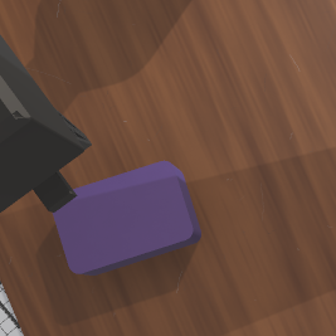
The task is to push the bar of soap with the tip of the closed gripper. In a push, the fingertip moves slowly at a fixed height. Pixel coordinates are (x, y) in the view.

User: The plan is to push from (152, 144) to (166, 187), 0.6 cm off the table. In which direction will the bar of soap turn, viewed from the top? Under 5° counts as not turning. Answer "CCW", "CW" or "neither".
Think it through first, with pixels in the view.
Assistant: In the view, it goes mostly down.
The center of mass is at (127, 219).
The push's line passes right of the center of mass.
Pushing down, right of the center of mass, turns it clockwise.
Answer: CW
